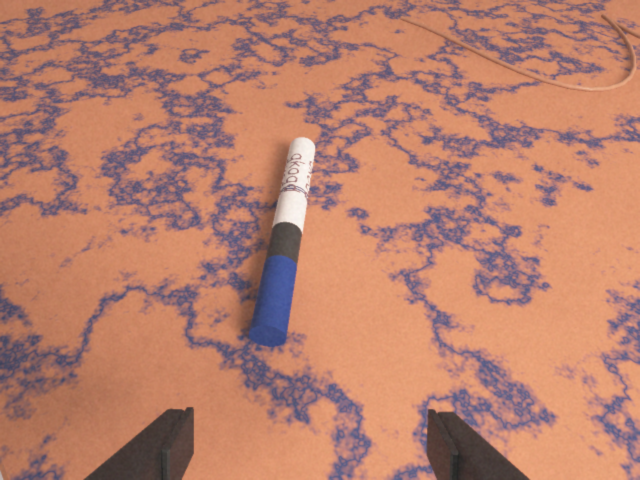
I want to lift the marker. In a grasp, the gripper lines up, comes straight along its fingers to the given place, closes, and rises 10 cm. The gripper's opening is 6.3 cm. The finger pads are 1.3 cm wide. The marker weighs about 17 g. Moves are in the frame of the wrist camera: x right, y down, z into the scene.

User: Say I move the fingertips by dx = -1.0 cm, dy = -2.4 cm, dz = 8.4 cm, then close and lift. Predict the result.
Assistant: It's held firmly, and lifts cleanly.

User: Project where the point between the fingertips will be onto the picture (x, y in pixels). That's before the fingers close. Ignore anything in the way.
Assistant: [291, 303]

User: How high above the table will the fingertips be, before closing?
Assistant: 1.2 cm
